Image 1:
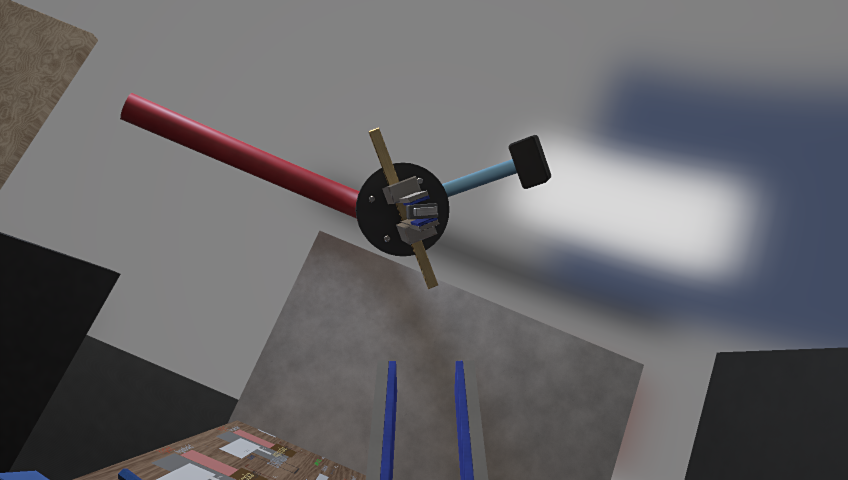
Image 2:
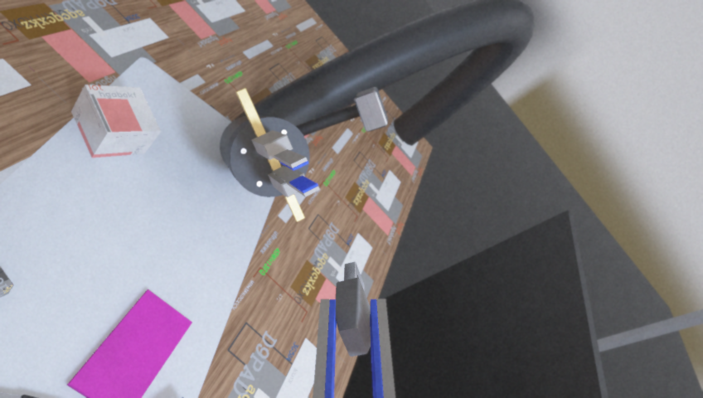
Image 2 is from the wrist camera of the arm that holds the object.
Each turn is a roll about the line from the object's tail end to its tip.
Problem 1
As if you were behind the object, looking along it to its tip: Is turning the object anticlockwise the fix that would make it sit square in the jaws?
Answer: No
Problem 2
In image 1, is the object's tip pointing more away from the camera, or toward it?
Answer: Toward
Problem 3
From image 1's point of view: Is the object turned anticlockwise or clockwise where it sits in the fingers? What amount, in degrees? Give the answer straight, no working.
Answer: 17° clockwise
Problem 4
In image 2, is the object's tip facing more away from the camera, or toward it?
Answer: Away
